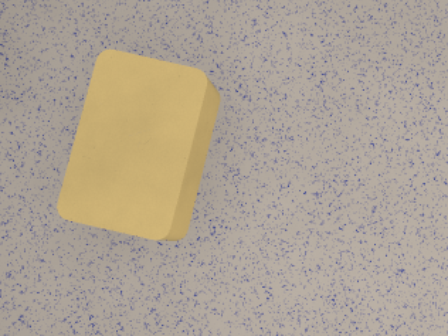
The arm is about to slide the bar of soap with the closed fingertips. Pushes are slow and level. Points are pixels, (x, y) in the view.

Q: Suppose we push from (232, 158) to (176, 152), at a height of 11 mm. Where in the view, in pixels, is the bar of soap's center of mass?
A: (144, 149)

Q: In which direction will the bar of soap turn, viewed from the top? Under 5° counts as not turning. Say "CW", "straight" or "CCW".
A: straight
